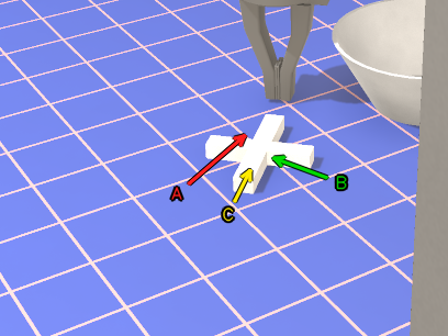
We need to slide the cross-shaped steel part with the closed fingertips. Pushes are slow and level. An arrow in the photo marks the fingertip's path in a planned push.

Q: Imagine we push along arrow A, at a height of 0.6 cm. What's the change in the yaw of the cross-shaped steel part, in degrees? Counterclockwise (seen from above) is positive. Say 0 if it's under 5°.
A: -43
